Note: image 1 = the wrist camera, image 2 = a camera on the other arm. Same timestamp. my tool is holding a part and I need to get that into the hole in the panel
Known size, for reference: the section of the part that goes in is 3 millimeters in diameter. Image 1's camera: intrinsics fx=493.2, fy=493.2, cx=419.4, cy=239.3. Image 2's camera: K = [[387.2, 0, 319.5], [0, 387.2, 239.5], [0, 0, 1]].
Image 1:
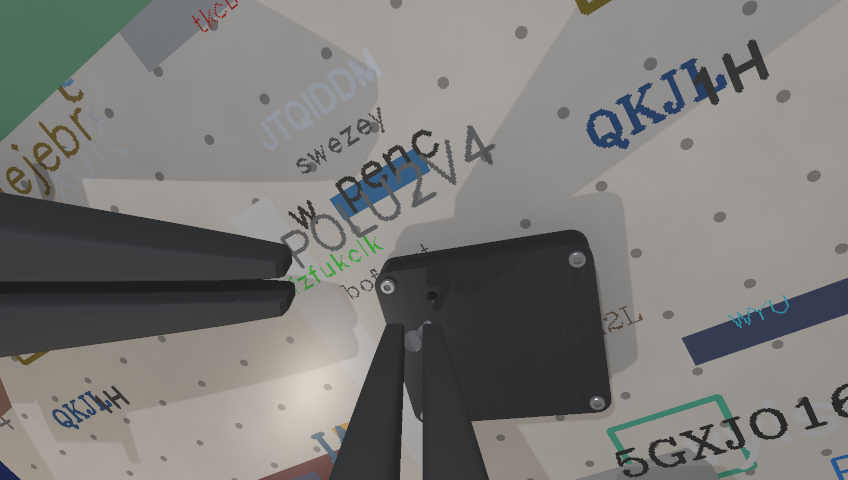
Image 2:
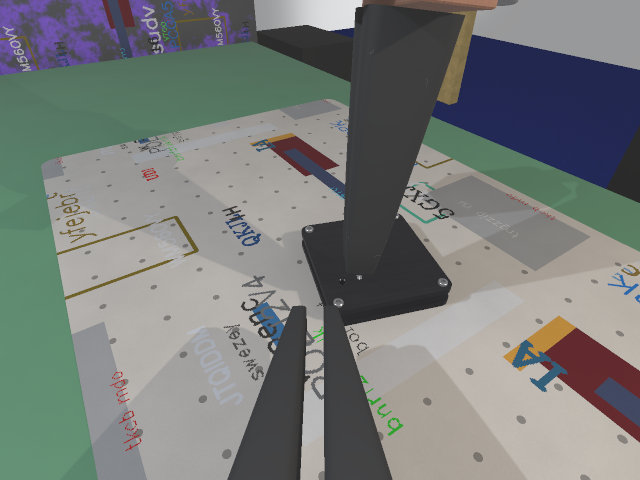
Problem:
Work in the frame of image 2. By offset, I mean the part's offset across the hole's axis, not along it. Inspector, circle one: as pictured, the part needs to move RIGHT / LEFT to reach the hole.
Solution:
Left

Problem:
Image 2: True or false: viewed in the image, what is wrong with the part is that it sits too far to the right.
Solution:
True
